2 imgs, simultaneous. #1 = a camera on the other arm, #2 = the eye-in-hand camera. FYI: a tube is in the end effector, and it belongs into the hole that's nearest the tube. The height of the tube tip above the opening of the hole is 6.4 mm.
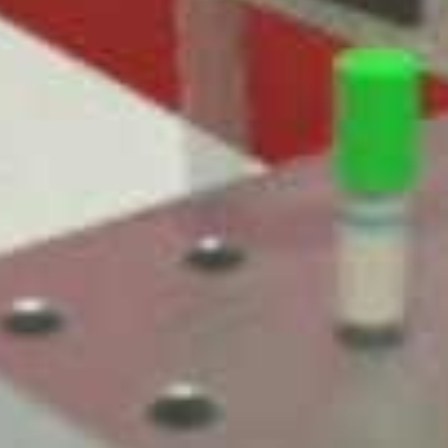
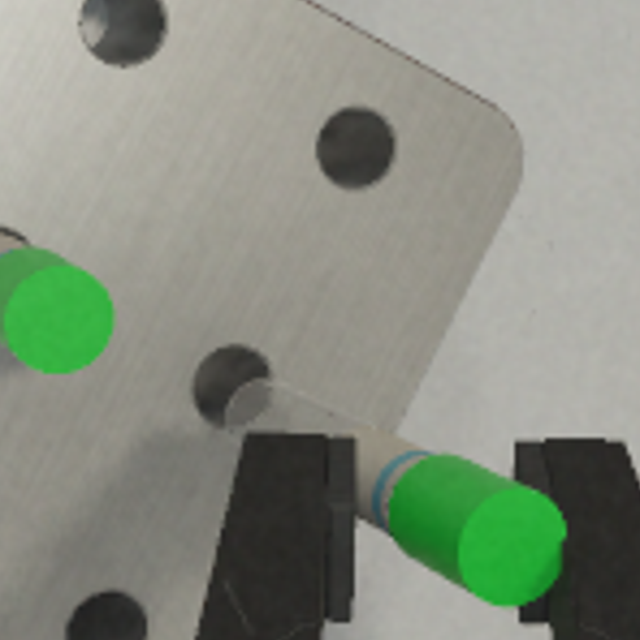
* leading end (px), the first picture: x=218, y=206
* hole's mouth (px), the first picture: x=214, y=256
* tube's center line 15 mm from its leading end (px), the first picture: x=213, y=96
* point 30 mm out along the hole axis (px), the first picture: x=218, y=36
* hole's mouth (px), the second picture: x=234, y=387
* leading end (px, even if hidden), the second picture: x=252, y=411
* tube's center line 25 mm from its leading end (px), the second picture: x=342, y=458
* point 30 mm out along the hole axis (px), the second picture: x=320, y=443
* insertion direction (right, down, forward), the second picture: [-0.37, -0.08, 0.92]
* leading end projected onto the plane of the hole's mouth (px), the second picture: x=235, y=400
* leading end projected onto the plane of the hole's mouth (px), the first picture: x=217, y=252
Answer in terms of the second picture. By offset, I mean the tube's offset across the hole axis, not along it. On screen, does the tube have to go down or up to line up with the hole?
Up
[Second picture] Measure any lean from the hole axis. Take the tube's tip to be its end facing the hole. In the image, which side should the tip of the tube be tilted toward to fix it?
Right
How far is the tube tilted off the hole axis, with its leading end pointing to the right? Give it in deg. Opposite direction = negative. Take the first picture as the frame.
+3
